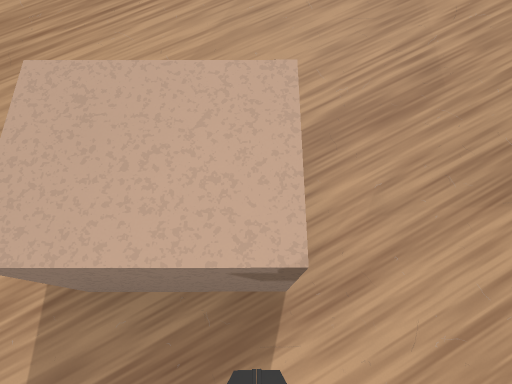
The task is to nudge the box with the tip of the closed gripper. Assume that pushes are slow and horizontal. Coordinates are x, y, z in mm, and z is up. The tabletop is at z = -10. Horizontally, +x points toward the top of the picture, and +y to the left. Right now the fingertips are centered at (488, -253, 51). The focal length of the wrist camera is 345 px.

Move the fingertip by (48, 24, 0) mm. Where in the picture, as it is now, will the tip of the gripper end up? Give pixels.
(191, 230)

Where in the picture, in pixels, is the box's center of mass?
(176, 194)

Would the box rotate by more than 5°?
No.

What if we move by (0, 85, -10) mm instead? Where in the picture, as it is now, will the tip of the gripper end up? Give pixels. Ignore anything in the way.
(12, 372)

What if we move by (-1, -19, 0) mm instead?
(316, 380)

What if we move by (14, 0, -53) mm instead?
(256, 328)

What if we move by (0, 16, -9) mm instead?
(210, 373)

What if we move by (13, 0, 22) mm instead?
(256, 335)
